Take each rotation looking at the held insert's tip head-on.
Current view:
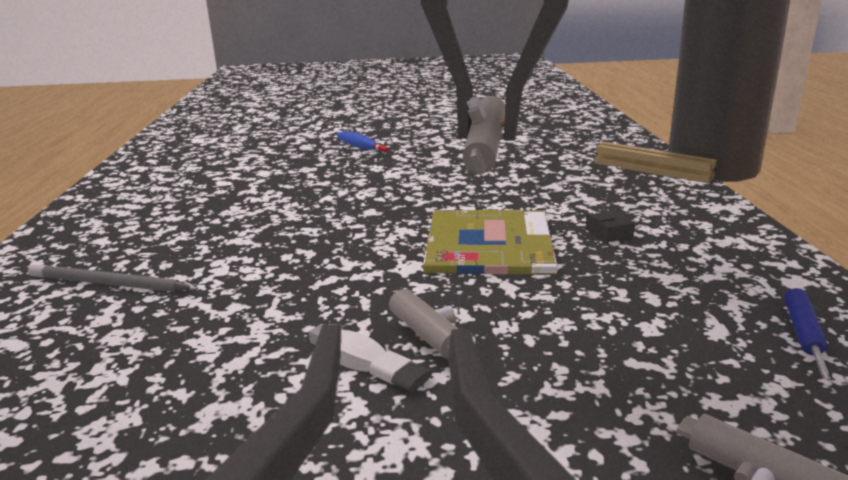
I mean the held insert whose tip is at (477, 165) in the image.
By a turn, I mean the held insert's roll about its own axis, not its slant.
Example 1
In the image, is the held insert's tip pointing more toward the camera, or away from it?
toward
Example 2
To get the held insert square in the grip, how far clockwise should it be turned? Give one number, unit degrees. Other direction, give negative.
21
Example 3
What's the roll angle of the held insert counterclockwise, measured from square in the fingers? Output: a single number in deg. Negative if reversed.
21
